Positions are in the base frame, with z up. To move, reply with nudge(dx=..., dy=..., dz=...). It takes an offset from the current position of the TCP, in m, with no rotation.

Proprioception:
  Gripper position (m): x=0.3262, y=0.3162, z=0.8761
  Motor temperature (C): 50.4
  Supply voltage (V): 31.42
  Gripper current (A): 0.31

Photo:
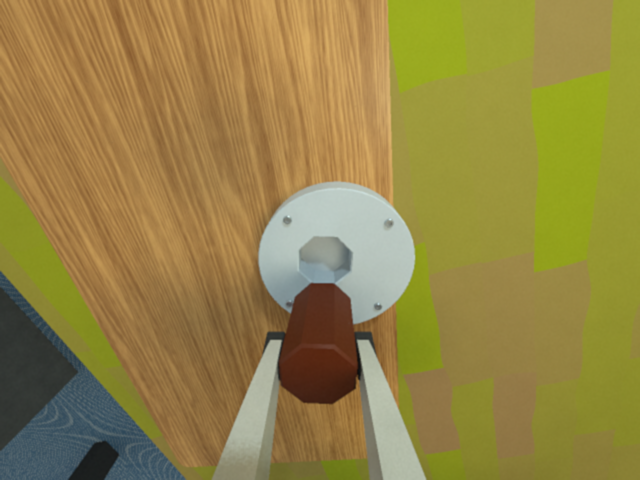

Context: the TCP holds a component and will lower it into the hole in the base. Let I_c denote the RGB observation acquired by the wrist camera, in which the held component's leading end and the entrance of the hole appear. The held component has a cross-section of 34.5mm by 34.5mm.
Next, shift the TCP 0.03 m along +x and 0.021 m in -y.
nudge(dx=0.0300, dy=-0.0210, dz=0.0000)

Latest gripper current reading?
0.31 A
